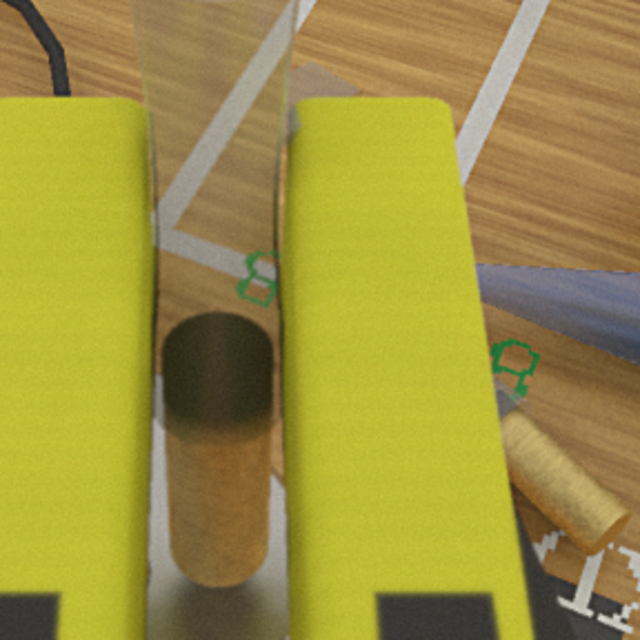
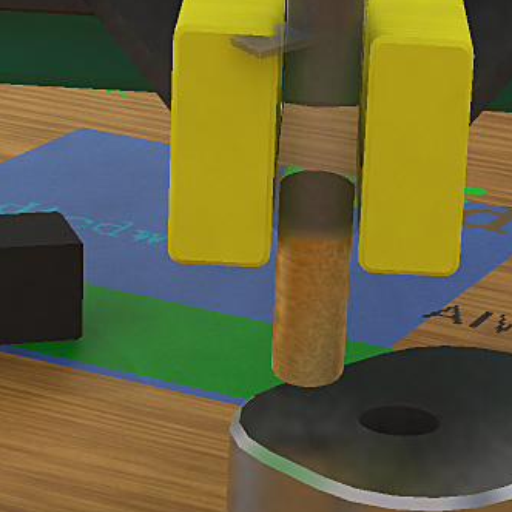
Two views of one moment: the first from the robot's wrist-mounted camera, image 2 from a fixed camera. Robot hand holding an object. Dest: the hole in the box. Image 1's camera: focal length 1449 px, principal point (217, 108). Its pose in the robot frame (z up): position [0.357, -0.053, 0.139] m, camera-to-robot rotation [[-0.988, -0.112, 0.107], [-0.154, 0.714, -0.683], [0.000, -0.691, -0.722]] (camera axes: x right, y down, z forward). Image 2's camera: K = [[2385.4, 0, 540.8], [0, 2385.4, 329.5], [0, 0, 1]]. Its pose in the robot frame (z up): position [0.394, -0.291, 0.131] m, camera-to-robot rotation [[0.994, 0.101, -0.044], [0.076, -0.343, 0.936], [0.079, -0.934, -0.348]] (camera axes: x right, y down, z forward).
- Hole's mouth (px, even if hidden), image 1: (91, 573)
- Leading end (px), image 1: (219, 545)
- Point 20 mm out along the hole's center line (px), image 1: (68, 409)
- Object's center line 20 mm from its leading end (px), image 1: (217, 326)
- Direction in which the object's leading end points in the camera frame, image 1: [0.01, 0.79, 0.61]
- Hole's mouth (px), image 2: (399, 418)
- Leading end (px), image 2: (307, 369)
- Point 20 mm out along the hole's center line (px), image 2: (413, 204)
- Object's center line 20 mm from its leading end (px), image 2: (318, 164)
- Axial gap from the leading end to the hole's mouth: 4.2 mm
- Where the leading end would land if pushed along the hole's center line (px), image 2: (305, 413)
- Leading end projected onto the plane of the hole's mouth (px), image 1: (219, 576)
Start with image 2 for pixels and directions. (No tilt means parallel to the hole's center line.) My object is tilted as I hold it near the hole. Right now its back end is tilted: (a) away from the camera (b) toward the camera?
b
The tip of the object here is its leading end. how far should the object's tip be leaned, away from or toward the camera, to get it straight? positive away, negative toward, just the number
-8°
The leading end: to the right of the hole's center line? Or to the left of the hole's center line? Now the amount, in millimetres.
8.4 mm left
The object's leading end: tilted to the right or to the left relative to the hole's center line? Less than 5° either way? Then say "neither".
neither
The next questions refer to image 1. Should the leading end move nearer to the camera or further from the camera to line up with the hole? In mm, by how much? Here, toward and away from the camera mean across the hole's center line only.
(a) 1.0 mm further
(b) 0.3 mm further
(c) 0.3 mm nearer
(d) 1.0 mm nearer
a
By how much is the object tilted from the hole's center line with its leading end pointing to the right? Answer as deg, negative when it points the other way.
0
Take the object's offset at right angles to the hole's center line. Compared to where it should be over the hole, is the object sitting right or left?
right
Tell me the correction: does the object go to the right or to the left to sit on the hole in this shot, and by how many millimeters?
To the left, 8.3 millimeters
